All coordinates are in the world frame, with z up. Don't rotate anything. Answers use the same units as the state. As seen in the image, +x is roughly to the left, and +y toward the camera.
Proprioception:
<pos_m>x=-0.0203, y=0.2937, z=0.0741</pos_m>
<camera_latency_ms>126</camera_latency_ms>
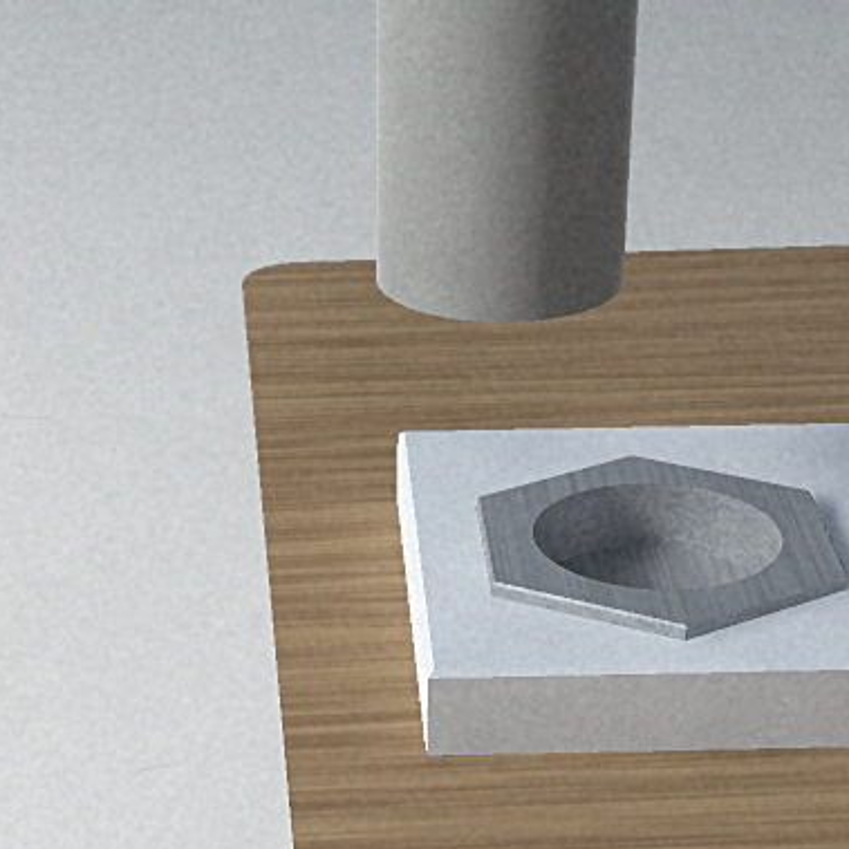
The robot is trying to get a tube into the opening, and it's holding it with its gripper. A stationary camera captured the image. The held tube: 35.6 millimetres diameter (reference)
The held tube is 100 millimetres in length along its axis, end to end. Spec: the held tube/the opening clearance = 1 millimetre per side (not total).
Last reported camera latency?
126 ms

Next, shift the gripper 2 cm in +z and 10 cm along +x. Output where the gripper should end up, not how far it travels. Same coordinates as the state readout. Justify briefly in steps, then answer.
Now at x=-0.0203, y=0.2937, z=0.0741
Move by x=0.1000, y=0.0000, z=0.0200
x: -0.0203 + 0.1000 = 0.0797
y: 0.2937 + 0.0000 = 0.2937
z: 0.0741 + 0.0200 = 0.0941
Answer: x=0.0797, y=0.2937, z=0.0941
